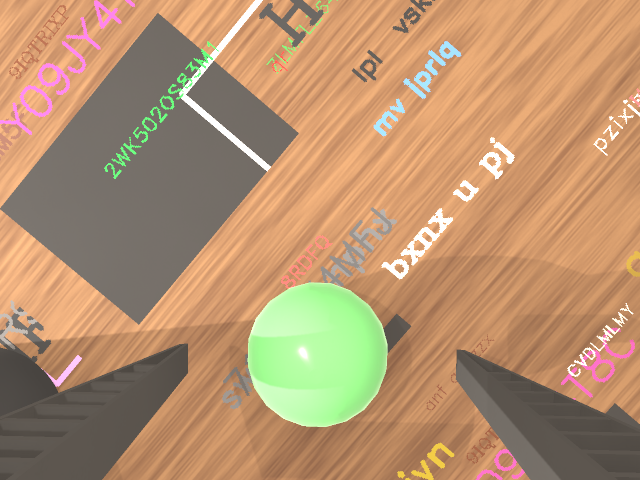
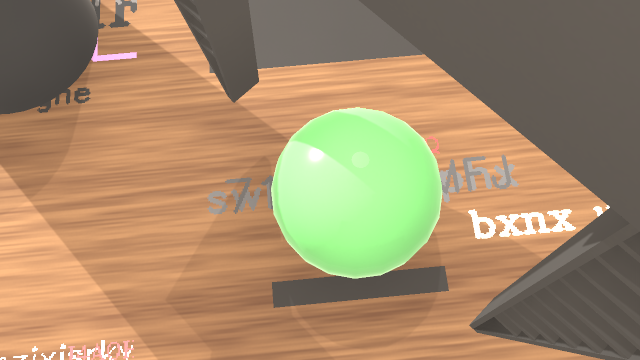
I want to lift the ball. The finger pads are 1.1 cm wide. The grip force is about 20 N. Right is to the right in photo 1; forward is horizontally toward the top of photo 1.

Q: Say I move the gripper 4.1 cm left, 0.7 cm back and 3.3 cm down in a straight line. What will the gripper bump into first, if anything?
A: The ball
